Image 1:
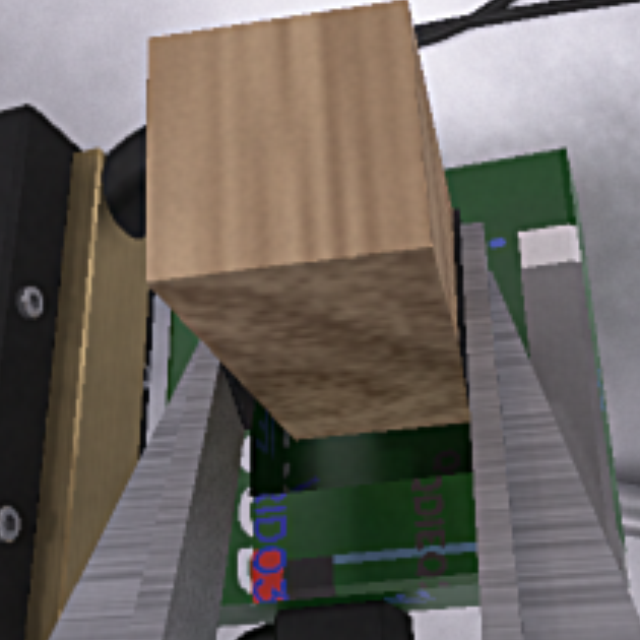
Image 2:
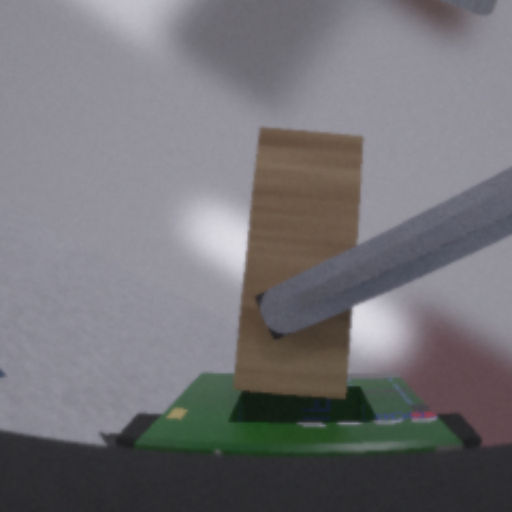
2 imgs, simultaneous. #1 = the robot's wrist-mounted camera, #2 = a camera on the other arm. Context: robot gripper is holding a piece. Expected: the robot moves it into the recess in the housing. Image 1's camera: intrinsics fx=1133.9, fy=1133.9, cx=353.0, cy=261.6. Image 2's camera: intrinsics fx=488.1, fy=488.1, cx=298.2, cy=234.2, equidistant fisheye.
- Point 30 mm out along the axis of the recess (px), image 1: (281, 284)
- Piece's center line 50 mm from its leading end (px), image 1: (303, 182)
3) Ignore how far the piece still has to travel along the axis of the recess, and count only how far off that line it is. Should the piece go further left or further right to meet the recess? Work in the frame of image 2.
right
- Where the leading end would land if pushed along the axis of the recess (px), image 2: (289, 397)
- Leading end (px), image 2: (289, 387)
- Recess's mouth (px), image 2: (302, 402)
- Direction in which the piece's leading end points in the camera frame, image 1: [0.17, 0.37, 0.92]
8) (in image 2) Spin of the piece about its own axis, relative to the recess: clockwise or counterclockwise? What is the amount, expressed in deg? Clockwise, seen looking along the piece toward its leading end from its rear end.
Counterclockwise, 1 degree
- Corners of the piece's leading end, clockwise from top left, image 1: (288, 270), (460, 248), (479, 421), (295, 440)
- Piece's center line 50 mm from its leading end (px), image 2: (306, 184)
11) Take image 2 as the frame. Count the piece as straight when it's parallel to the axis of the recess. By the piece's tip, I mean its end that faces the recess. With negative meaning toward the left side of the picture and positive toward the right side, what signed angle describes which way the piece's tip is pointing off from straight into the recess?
-5°
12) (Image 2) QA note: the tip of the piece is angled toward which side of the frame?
Left
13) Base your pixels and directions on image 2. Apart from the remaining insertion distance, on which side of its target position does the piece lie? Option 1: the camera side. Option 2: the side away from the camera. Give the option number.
2
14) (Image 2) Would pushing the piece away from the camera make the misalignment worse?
Yes
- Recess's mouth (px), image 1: (355, 375)
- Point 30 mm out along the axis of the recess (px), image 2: (302, 273)
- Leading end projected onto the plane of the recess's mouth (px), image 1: (384, 349)
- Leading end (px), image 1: (379, 342)
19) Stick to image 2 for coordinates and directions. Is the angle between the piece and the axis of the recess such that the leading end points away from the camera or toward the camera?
Toward
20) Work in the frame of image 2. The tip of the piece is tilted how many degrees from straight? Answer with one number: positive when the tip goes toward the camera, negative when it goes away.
+7°
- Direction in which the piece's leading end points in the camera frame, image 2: [-0.08, 0.98, -0.18]
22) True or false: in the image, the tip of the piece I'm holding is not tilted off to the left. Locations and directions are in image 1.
False
